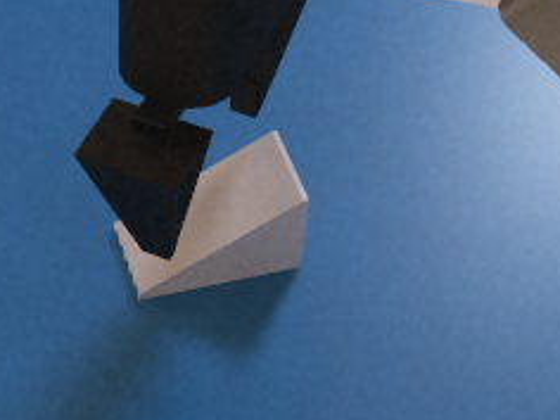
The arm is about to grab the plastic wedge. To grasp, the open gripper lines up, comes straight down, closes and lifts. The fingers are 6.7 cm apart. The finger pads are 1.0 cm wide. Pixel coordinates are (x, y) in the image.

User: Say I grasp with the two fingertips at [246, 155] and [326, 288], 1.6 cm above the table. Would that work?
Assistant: Yes
